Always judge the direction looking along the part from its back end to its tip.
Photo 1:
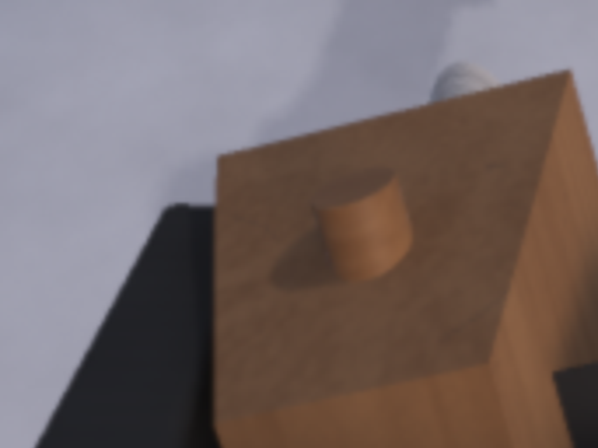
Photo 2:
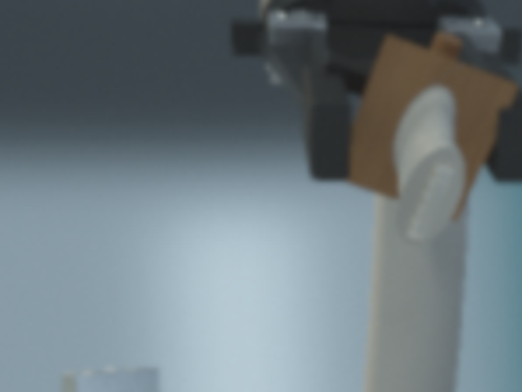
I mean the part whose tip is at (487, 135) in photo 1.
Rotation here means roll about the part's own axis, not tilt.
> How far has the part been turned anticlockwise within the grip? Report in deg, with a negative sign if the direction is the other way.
+17

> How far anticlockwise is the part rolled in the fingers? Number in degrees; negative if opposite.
+17

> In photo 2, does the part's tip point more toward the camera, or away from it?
Toward

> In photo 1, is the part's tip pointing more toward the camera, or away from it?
Away
